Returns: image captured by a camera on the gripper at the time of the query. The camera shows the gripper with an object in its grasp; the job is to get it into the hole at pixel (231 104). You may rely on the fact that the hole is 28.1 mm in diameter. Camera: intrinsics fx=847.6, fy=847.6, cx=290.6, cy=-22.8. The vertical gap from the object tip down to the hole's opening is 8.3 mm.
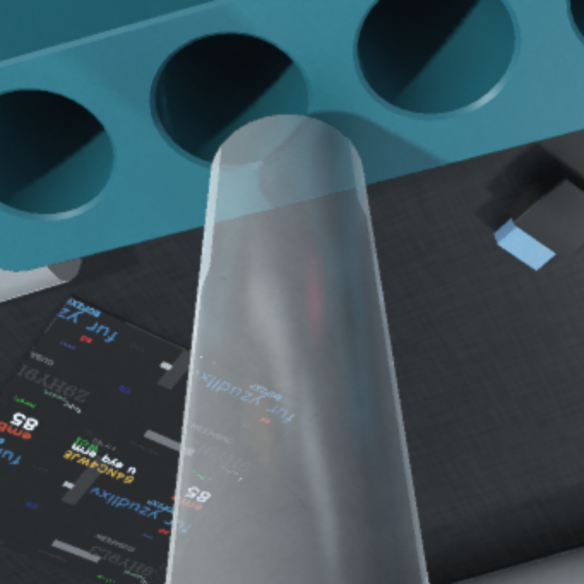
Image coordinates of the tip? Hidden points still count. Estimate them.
x=286, y=176
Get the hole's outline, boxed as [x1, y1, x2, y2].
[154, 36, 308, 167]
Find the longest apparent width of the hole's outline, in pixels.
154 px
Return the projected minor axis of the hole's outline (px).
131 px
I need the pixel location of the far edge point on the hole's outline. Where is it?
x=230, y=167
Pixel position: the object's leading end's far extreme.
x=284, y=230
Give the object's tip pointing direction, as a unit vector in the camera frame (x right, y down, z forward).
[-0.02, -0.40, 0.92]
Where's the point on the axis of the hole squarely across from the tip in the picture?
x=229, y=130
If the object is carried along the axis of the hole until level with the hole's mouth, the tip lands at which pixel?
x=286, y=148
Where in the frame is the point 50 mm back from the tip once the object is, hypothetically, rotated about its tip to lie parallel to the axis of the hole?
x=290, y=426
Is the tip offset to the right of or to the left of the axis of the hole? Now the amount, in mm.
right, 10.3 mm
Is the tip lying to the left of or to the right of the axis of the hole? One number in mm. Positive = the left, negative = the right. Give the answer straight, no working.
-10.3
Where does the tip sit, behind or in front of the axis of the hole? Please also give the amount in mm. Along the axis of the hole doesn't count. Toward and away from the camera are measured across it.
behind, 9.3 mm
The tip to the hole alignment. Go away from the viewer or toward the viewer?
toward
